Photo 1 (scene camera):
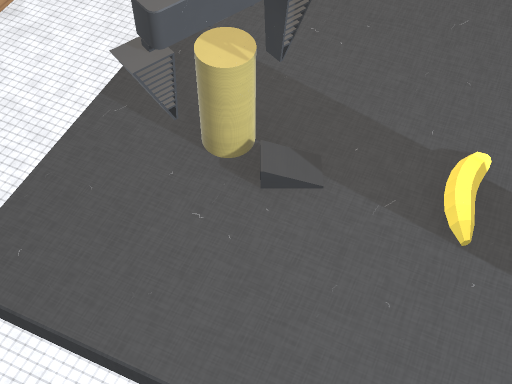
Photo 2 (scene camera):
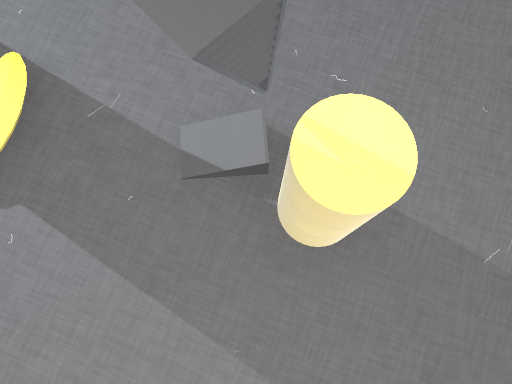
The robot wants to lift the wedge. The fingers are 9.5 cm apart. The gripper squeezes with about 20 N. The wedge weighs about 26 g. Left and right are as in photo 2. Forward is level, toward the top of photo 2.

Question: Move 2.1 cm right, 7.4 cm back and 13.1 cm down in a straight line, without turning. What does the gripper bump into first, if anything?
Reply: The cylinder
